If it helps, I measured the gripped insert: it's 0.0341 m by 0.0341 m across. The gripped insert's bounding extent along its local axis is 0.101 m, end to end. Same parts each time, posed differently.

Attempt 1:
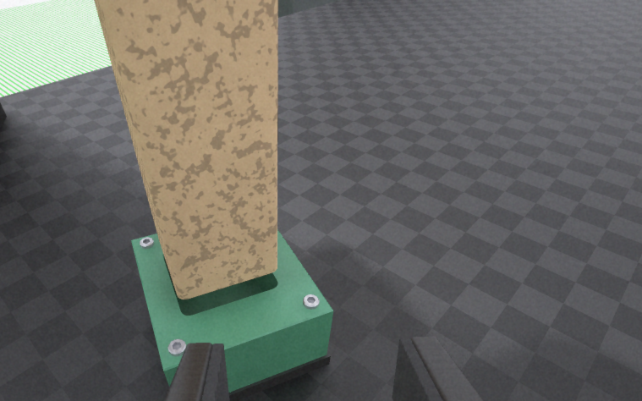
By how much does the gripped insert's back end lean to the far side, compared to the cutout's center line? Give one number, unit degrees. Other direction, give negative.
0

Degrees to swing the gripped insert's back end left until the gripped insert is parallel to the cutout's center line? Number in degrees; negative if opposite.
0

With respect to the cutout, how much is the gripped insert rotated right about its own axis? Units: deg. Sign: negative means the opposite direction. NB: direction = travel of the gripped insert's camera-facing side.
0

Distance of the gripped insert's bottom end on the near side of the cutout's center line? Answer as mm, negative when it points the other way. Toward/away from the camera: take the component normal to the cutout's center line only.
0.0

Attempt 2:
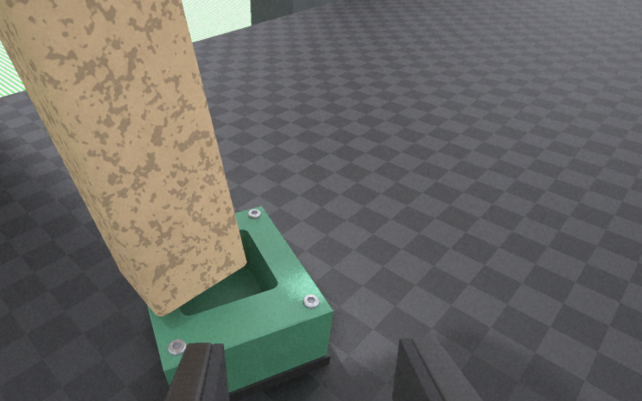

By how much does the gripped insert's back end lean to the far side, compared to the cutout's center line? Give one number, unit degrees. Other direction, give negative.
6

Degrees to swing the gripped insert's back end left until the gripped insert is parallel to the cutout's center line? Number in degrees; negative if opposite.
-7

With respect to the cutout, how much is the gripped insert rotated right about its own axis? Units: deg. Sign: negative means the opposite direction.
16

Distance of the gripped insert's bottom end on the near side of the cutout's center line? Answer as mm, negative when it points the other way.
2.0
